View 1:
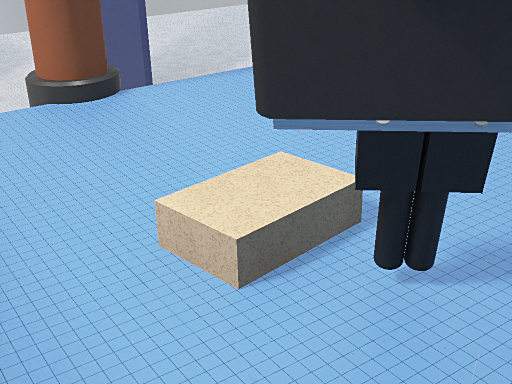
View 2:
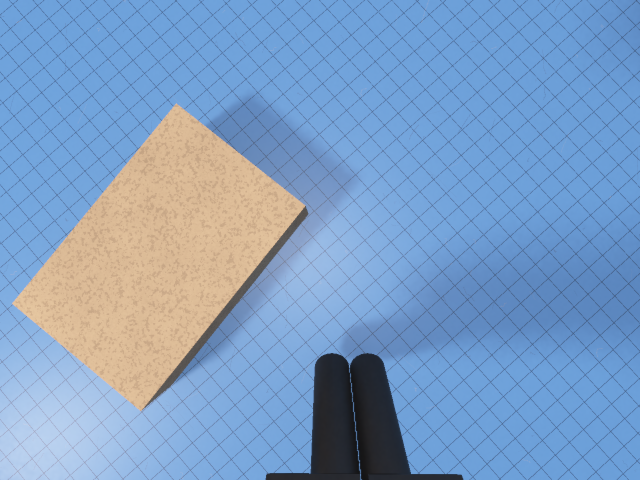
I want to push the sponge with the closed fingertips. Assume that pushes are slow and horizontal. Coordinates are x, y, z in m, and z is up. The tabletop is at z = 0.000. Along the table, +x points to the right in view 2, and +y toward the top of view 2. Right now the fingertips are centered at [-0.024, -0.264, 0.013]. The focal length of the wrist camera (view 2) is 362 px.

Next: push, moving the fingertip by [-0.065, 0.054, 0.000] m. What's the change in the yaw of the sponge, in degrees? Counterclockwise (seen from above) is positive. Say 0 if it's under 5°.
17
